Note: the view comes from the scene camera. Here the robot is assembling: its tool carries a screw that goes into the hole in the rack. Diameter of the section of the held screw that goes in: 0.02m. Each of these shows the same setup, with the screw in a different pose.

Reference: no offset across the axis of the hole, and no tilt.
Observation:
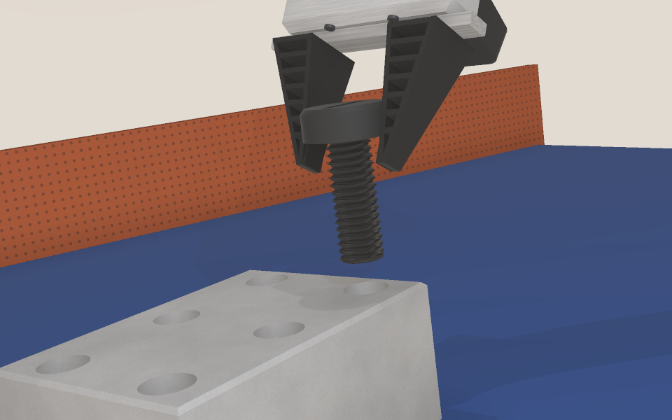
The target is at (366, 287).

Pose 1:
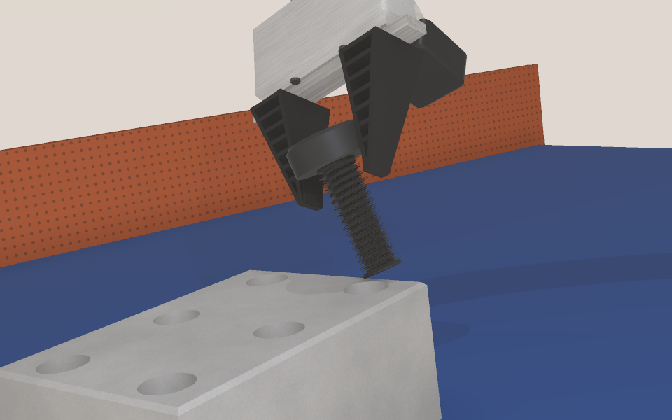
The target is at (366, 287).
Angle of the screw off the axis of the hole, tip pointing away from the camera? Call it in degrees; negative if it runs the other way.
-13
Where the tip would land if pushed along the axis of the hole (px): (384, 278)
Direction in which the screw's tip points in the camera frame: [0.41, 0.91, -0.05]

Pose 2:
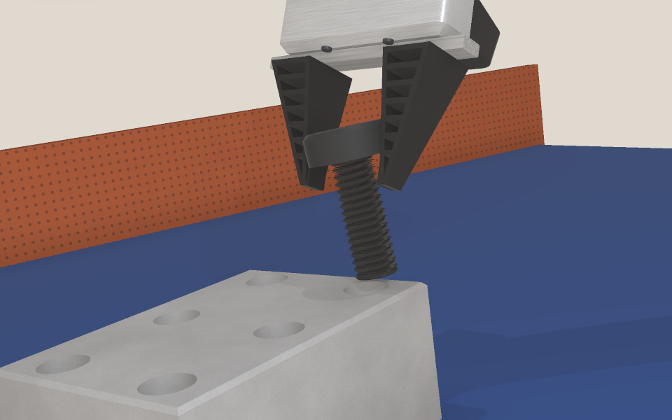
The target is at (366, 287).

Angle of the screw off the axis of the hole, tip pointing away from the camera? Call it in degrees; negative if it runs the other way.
-4
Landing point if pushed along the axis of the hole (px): (378, 281)
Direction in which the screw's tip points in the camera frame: [0.22, 0.97, 0.10]

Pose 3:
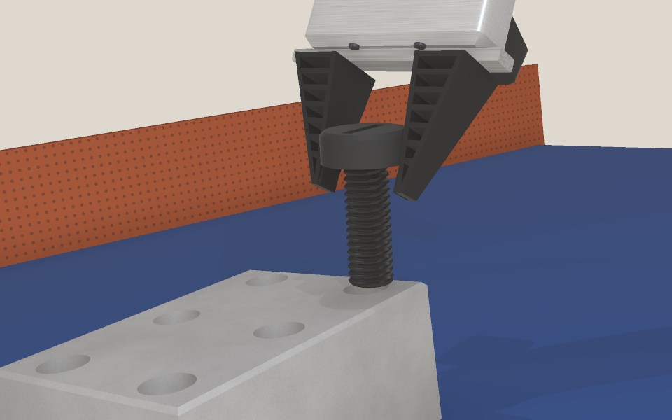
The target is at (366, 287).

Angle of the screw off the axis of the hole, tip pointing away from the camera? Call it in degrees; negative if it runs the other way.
3
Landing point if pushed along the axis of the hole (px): (372, 287)
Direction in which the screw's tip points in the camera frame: [0.05, 0.97, 0.23]

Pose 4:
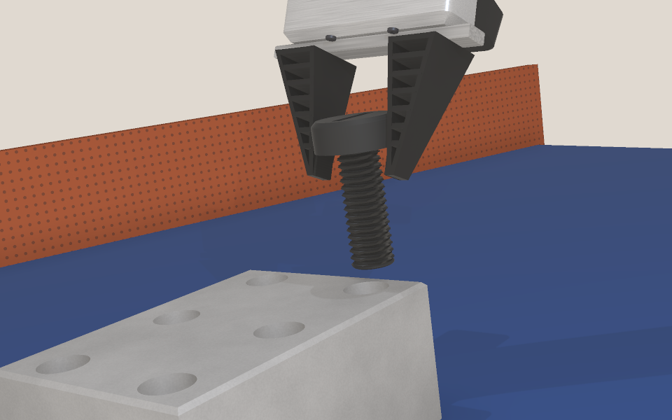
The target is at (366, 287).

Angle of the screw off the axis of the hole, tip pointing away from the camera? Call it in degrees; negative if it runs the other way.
0
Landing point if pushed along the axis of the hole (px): (375, 278)
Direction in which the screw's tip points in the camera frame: [0.14, 0.97, 0.18]

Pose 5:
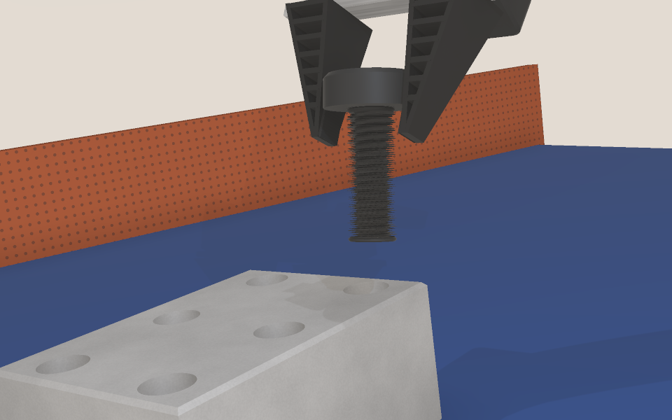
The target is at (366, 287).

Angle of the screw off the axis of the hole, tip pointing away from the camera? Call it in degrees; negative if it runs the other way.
-9
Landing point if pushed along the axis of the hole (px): (380, 305)
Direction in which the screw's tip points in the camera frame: [0.01, 1.00, 0.02]

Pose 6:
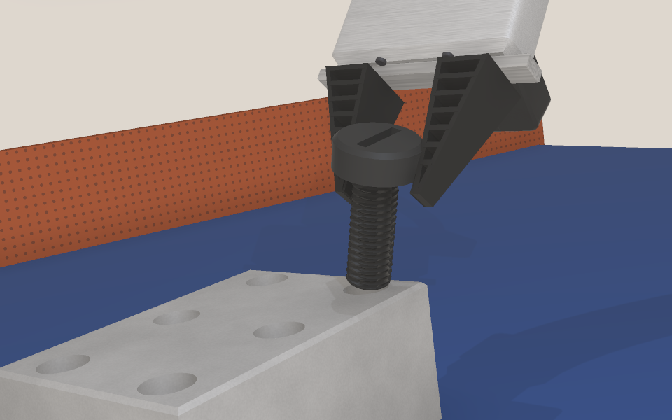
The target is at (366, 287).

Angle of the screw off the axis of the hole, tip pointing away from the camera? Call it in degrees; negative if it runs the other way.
16
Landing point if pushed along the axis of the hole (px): (369, 286)
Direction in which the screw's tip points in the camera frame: [-0.05, 0.90, 0.43]

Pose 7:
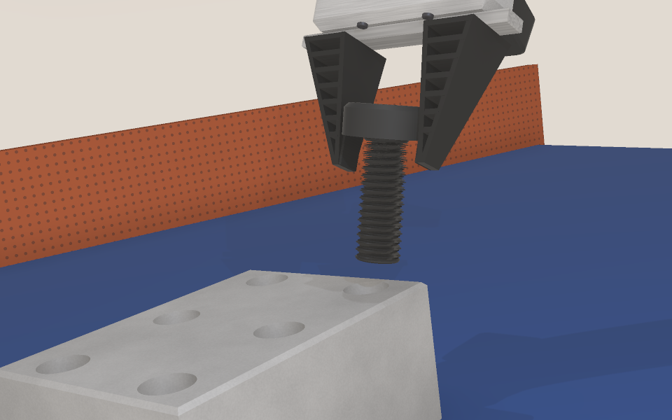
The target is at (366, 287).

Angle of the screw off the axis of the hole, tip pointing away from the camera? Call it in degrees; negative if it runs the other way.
-3
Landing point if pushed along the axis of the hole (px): (380, 286)
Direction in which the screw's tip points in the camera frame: [-0.07, 0.99, 0.12]
